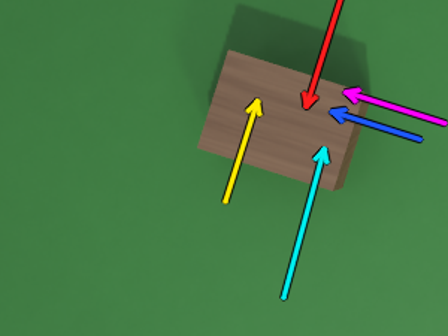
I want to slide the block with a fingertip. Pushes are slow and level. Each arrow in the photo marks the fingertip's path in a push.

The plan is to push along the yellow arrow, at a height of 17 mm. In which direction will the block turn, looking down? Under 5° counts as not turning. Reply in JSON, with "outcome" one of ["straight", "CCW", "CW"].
{"outcome": "CW"}
